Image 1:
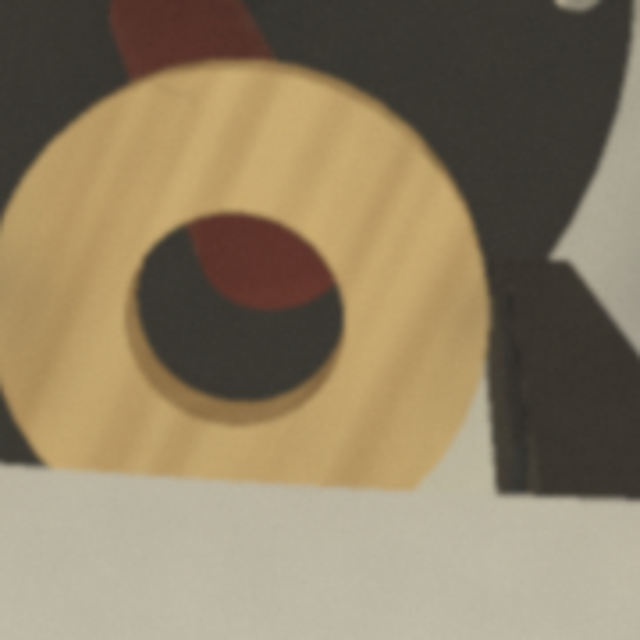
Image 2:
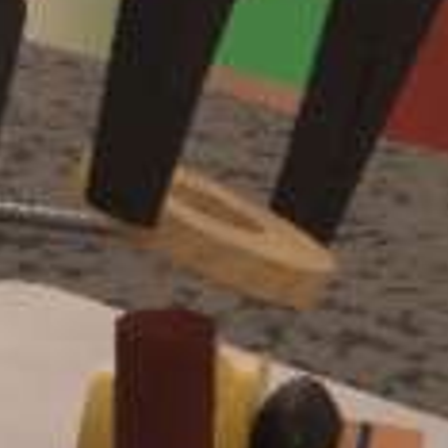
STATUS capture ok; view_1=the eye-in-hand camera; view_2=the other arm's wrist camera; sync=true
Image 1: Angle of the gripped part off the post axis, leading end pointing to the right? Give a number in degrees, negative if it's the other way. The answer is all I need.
+10
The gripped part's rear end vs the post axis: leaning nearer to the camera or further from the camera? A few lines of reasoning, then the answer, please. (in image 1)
Leading end at [241, 301]
10 mm back along its center line: [228, 336]
If it were straight, that would be at [270, 371]
The difference has a component of 42.3 px nearer to the camera
At about 11.32 px/mm, that's 42.3 / 11.32 = 3.7 mm
Its rear end leans asin(3.7 / 10) = 22° that way, so its leading end points further from the camera
So: Nearer
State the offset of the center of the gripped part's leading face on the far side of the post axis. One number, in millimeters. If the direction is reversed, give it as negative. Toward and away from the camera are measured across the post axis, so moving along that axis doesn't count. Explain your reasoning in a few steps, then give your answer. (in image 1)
Image 1: leading end at [241, 301], post at [280, 237]
Image 2: leading end at [194, 243], post at [166, 323]
Let g be the gap along the axis, d the offset away from image 1's camera, and s the offset to the right in image 1
s ≈ -5.0 mm
In image 1 it looks 3.1 mm out along the axis: 0.53 g + 0.85 d + 0.03 s = 3.1
In image 2 it looks 10.8 mm out along the axis: 0.95 g + 0.08 d - 0.31 s = 10.8
Solving: g = 9.9 mm, d = -2.4 mm
So: -2.4
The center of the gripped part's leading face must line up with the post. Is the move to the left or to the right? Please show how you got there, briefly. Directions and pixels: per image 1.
Leading end at [241, 301], post at [280, 237]
Gap along the axis ≈ 10.0 mm
Pushed straight on, it lands at [215, 238]
Its miss has a component of 60.2 px to the left
Scale that way ≈ 12.11 px/mm
Offset = 60.2 / 12.11 = 5.0 mm
So: Right
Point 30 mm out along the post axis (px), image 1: [381, 447]
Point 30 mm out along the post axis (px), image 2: [170, 107]
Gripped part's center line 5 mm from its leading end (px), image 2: [209, 211]
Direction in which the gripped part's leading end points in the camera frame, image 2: [-0.42, 0.90, 0.09]
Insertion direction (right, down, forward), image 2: [-0.02, 0.99, 0.17]
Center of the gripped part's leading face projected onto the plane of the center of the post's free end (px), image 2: [192, 314]
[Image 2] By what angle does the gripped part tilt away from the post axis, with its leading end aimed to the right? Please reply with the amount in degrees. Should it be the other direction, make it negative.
-24
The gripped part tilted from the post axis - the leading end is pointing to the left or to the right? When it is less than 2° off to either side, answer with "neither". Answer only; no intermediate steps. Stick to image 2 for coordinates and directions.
Left
